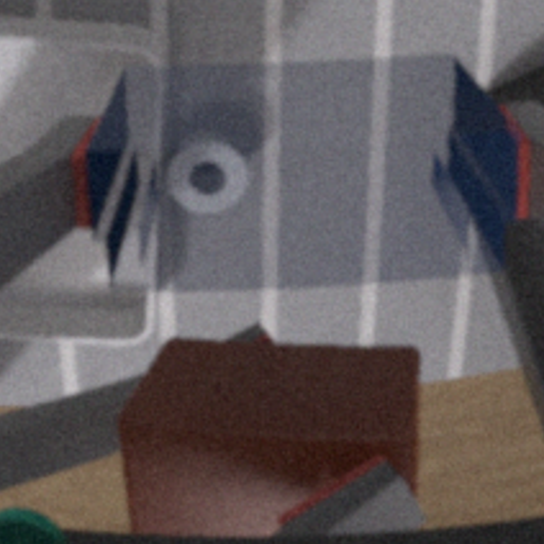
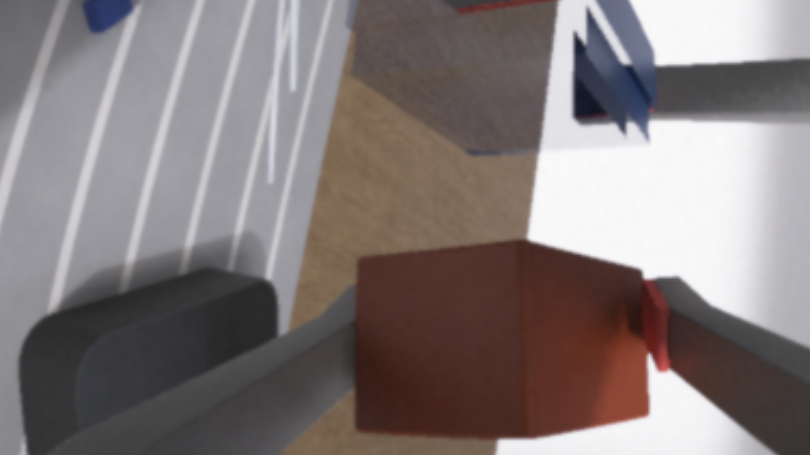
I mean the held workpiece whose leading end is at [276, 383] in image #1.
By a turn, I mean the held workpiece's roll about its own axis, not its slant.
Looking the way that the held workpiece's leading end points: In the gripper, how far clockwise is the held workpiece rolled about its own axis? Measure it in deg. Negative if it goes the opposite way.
-30

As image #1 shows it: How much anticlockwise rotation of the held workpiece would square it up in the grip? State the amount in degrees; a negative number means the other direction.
30

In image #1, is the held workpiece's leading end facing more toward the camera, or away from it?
toward
